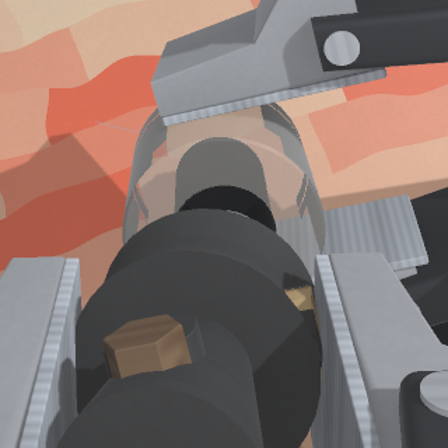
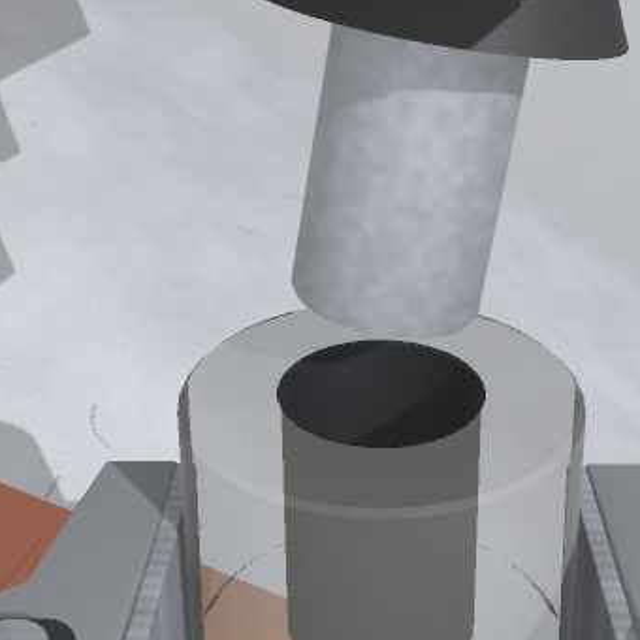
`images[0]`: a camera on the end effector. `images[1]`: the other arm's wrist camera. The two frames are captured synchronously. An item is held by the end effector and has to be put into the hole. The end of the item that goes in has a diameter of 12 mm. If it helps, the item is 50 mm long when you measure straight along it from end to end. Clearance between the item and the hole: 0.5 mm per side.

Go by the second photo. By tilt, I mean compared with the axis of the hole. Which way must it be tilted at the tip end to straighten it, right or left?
right
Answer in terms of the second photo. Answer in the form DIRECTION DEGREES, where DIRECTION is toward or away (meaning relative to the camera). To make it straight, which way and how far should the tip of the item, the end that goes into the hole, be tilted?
away 5
